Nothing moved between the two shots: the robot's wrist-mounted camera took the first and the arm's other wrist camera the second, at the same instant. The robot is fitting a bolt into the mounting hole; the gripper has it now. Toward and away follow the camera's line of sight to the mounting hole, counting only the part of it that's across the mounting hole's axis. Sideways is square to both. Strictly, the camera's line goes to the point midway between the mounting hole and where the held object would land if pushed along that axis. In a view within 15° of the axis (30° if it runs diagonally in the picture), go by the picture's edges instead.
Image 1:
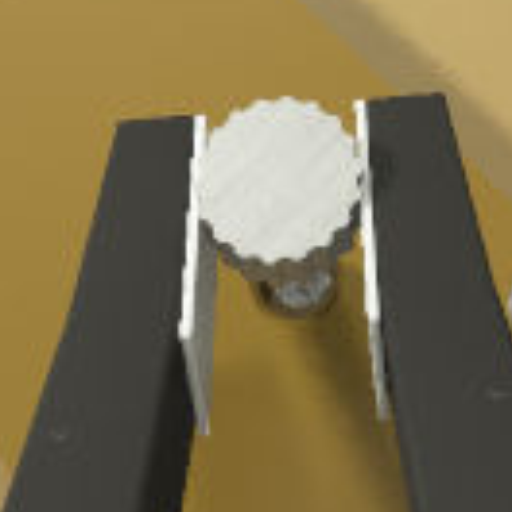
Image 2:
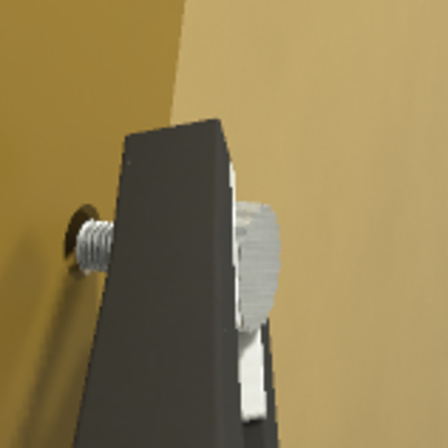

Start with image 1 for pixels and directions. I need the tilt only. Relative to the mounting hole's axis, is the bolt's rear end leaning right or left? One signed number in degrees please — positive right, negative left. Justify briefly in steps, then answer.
Tip at (301,275)
20 mm back along its center line: (282,193)
If it were straight, that would be at (273,197)
The difference has a component of 9.4 px right
At about 11.72 px/mm, that's 9.4 / 11.72 = 0.8 mm
Its rear end leans asin(0.8 / 20) = 2° that way, so its tip points left
Answer: 2
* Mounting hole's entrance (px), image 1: (296,277)
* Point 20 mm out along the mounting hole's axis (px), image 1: (268,199)
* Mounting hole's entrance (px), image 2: (83,241)
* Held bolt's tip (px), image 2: (86,244)
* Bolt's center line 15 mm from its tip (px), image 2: (193,258)
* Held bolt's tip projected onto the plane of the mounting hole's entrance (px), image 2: (84,244)
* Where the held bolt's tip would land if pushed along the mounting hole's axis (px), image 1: (301,276)
